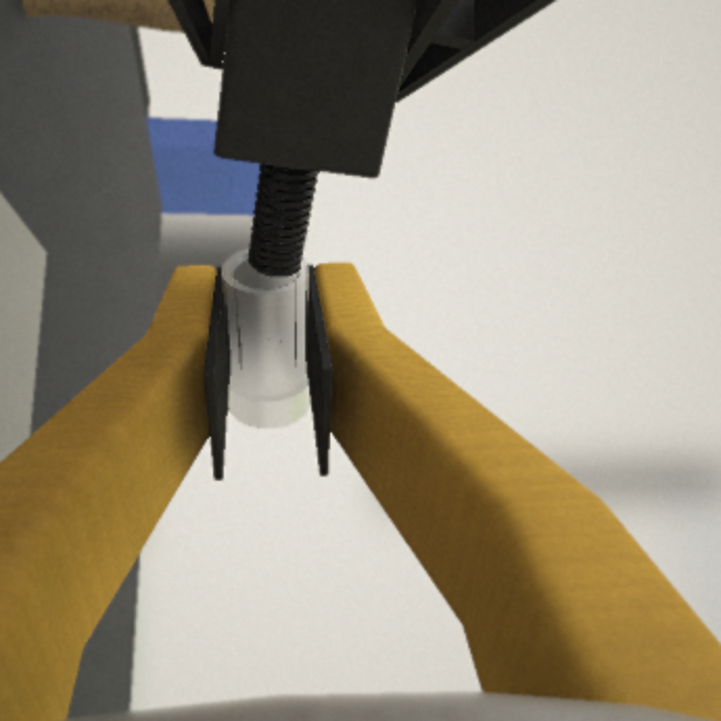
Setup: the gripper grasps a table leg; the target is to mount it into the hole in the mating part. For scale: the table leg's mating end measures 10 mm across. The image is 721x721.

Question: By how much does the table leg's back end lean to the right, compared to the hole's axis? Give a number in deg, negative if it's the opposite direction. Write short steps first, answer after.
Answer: Tip at (274, 263)
30 mm back along its center line: (301, 94)
If it were straight, that would be at (271, 92)
The difference has a component of 30.1 px to the right
At about 6.63 px/mm, that's 30.1 / 6.63 = 4.5 mm
Its back end leans asin(4.5 / 30) = 9° that way, so its tip points to the left
Final answer: 9
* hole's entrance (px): (265, 268)
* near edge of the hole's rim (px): (265, 286)
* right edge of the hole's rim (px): (297, 268)
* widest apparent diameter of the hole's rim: 63 px
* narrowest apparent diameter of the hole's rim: 34 px
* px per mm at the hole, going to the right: 5.5
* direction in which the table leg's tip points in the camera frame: [-0.16, 0.78, 0.60]
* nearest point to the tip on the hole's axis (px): (265, 264)
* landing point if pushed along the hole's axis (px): (274, 267)
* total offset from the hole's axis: 1.6 mm
